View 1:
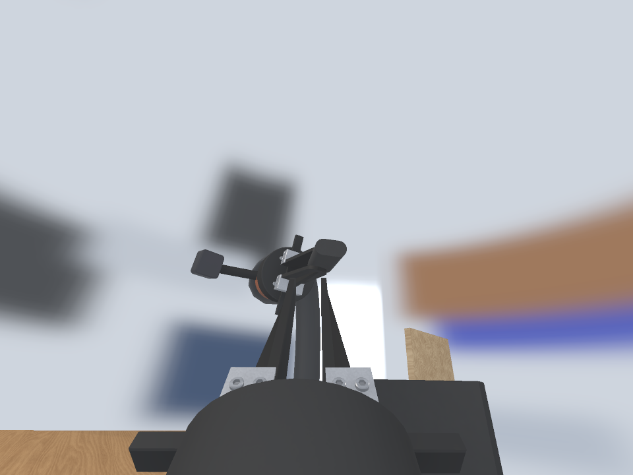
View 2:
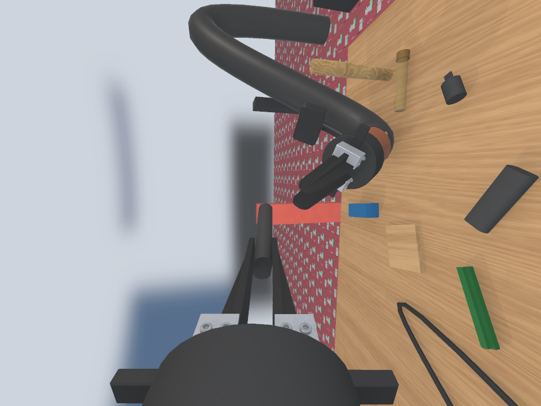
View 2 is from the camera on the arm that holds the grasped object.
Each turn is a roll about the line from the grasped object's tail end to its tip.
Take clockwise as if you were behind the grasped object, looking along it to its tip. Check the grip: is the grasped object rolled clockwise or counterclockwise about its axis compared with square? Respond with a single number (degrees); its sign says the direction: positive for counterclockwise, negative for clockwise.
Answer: -6
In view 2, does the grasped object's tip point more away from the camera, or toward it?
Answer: Away
